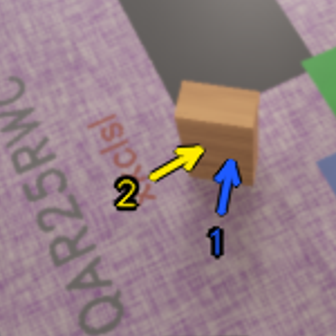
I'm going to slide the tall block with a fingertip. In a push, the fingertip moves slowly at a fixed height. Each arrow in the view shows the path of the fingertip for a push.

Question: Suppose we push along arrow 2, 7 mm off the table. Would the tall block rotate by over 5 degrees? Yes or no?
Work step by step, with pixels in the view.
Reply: The push goes from (153, 176) to (198, 150).
In the view, it goes mostly right.
The center of mass is at (220, 138). Projected to the push's height, it's at (223, 160).
The push's line passes above the center of mass.
Pushing right, above the center of mass, turns it clockwise.
Answer: Yes
